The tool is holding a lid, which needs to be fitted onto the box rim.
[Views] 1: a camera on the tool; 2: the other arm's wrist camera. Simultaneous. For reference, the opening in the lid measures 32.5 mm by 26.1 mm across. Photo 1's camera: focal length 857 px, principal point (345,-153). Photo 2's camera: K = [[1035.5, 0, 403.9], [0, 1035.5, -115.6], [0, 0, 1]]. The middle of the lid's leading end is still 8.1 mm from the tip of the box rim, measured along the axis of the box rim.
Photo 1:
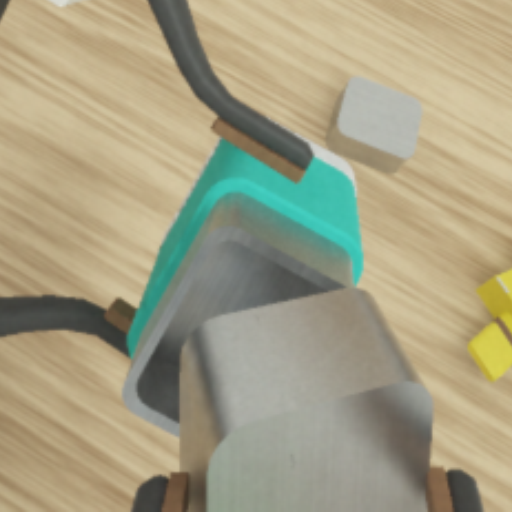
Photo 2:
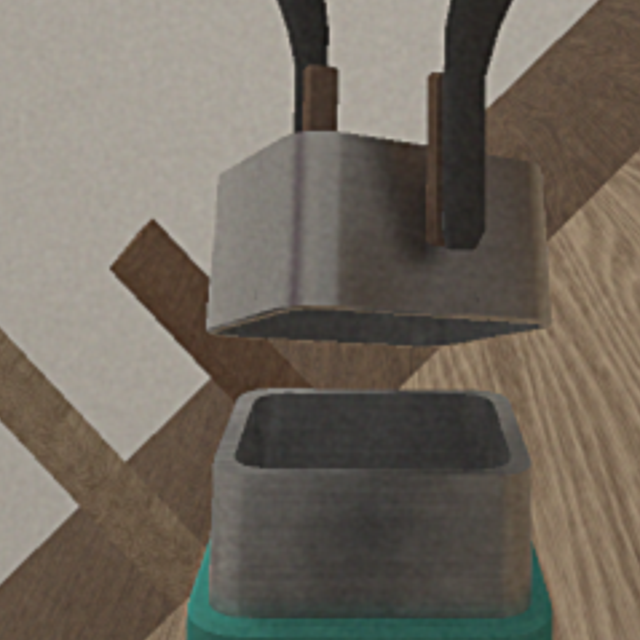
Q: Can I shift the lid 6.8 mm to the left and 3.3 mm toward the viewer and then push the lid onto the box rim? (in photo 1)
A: Not yet. Tilt the lid's tail end 19.2 degrees to the left and 8.0 degrees toward the viewer, pivoting on its leading end. Twist it 29.2 degrees clockwise, as seen from its tail end. Then make that move, and push it straight on.
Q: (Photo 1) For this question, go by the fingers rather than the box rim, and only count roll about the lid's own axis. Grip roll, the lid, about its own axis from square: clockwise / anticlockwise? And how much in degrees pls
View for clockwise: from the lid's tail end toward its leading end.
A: 1.6 degrees clockwise
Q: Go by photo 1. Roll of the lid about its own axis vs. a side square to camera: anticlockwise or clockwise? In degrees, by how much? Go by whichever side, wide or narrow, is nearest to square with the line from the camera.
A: 18.0 degrees clockwise
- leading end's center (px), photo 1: (280,410)
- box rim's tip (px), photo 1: (239,349)
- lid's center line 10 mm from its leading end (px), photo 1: (302,470)
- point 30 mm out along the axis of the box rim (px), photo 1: (217,505)
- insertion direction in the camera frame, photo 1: [-0.04, -0.01, 1.00]
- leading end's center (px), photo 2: (377,330)
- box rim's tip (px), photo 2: (373,427)
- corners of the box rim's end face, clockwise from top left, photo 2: (242,388), (505,390), (536,476), (207,474)
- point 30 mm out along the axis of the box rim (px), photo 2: (378,143)
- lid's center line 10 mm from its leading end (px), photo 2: (378,241)
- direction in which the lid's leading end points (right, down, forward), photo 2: [0.01, 0.87, -0.49]
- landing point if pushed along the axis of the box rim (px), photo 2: (376,403)
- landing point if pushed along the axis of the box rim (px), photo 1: (282,375)
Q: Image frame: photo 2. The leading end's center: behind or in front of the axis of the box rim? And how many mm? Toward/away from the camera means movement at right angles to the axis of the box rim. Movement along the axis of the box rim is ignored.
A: 7.6 mm behind
